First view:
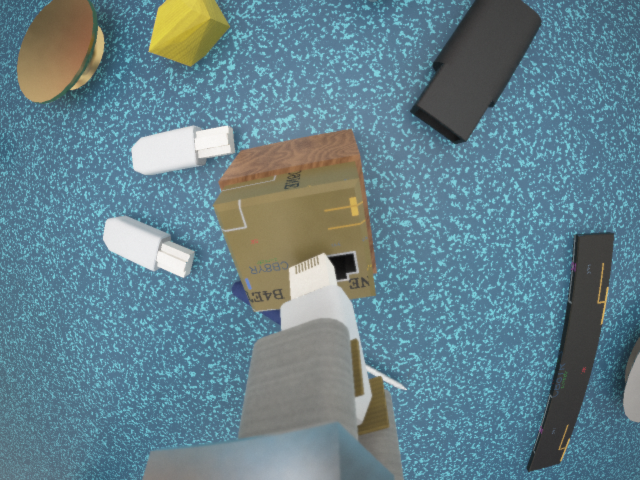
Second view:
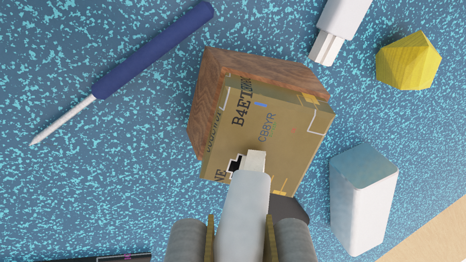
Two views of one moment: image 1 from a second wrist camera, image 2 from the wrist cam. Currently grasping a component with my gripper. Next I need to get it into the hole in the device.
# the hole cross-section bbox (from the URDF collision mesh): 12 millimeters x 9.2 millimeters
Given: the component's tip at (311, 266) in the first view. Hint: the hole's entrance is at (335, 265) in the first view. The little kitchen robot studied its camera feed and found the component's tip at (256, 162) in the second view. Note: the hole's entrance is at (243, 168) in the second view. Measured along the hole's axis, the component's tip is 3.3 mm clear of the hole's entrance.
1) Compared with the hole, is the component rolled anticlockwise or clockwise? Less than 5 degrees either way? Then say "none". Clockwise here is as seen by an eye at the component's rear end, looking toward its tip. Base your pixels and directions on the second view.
anticlockwise
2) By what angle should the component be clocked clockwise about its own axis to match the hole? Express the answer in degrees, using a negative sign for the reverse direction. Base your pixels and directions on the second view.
16
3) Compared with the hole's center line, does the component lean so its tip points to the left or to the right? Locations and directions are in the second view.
right
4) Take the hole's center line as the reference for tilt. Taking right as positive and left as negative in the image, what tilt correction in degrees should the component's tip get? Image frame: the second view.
-11°
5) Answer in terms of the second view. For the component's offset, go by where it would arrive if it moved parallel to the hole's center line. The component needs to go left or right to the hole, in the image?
Left
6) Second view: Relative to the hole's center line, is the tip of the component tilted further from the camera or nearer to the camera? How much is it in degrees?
nearer, 1 degree
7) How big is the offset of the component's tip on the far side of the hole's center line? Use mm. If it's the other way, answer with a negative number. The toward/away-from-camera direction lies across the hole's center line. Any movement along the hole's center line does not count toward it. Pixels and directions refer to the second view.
-5.2
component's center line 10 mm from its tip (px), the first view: (314, 292)
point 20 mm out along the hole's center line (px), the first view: (337, 309)
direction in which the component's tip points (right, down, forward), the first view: [-0.11, -0.64, 0.76]
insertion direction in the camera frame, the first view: [0.01, -0.52, 0.86]
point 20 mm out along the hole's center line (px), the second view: (245, 204)
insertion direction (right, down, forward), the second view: [0.00, -0.51, 0.86]
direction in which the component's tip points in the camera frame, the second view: [0.19, -0.53, 0.83]
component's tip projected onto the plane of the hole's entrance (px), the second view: (255, 157)
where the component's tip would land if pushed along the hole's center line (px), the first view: (311, 260)
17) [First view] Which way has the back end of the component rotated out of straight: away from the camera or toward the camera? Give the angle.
Away from the camera, 9°
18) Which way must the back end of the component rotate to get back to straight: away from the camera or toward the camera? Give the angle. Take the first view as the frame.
Toward the camera, 9°
